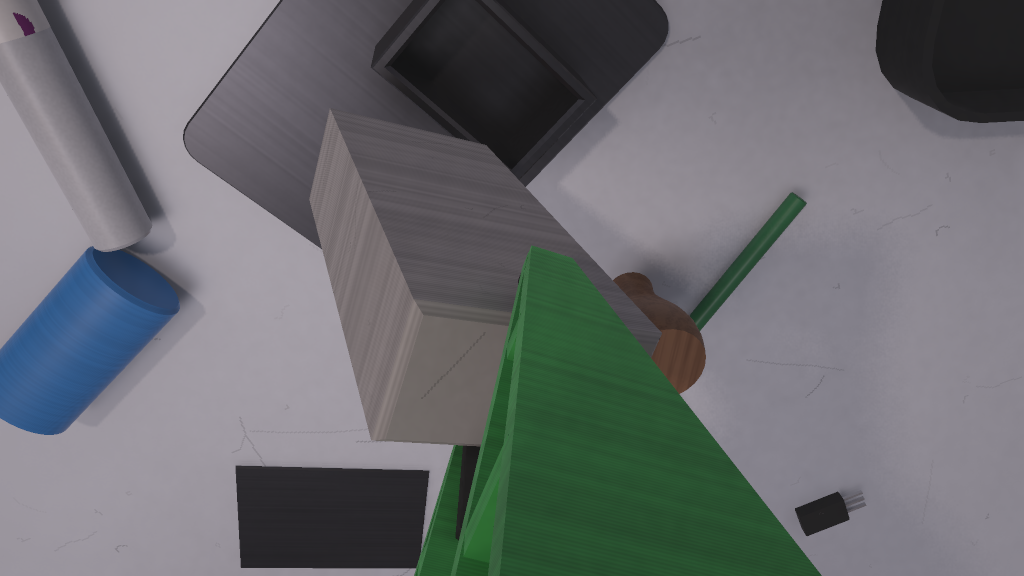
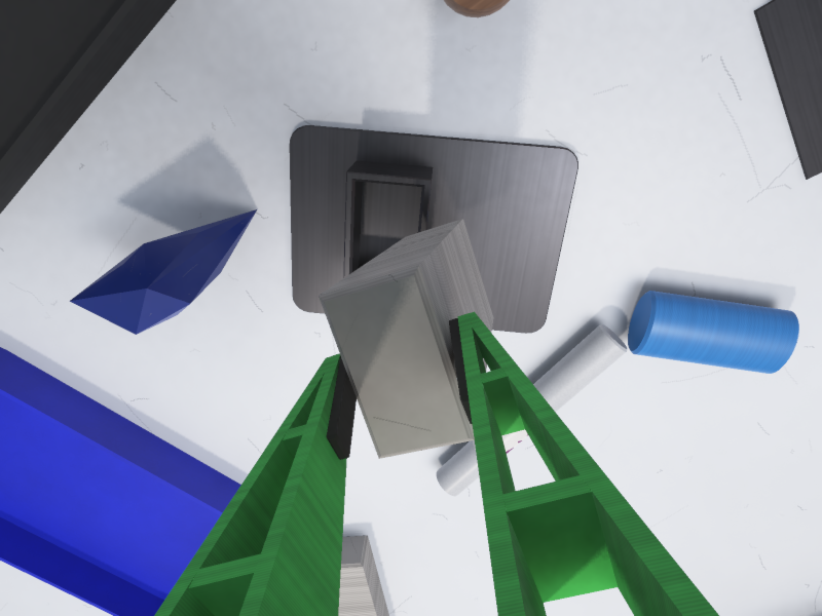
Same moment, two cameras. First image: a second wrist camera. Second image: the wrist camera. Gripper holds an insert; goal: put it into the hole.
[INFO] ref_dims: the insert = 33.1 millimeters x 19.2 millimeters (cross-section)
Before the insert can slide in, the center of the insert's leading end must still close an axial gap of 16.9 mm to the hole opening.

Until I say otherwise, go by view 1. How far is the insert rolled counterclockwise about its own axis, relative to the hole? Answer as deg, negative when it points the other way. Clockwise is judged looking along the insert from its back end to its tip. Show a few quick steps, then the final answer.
Across its tip, its midline runs from [324, 153] to [466, 183]
Matched to the hole, that would run from [338, 125] to [452, 209]
So it's rolled about 24° counterclockwise
Answer: 24
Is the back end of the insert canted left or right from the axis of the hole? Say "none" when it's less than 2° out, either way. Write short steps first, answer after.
Tip at [398, 169]
50 mm back along its center line: [460, 278]
If it were straight, that would be at [391, 286]
The difference has a component of 69.3 px right
At about 6.59 px/mm, that's 69.3 / 6.59 = 10.5 mm
Its back end leans asin(10.5 / 50) = 12° that way, so its tip points left
Answer: Right
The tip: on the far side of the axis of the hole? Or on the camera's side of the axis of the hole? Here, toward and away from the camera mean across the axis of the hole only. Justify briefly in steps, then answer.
View 1: tip at [398, 169], hole at [487, 84]
View 2: tip at [450, 276], hole at [385, 236]
Let g be the gap along the axis, d the offset away from view 1's camera, and s the offset to the right in view 1
s ≈ -20.8 mm
In view 1 it looks 10.8 mm out along the axis: 0.26 g + 0.94 d + 0.22 s = 10.8
In view 2 it looks 5.1 mm out along the axis: 0.31 g - 0.83 d - 0.46 s = 5.1
Solving: g = 16.9 mm, d = 11.7 mm
Answer: Far side
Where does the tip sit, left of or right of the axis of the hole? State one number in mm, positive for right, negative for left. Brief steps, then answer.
Tip at [398, 169], hole at [487, 84]
Gap along the axis ≈ 16.9 mm
Pushed straight in, it lands at [400, 143]
Its miss has a component of 92.7 px left
Scale that way ≈ 4.46 px/mm
Offset = 92.7 / 4.46 = 20.8 mm
Answer: -20.8
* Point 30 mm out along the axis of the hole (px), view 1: [499, 124]
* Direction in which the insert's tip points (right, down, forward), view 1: [-0.32, -0.46, 0.83]
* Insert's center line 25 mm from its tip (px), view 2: [439, 295]
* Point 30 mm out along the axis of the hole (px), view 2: [374, 267]
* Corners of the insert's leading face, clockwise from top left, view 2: [411, 238], [461, 222], [489, 314], [440, 327]
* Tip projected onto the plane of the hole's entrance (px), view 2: [449, 258]
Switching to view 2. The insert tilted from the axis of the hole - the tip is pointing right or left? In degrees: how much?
9° right
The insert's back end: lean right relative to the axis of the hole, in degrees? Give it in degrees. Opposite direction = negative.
-9
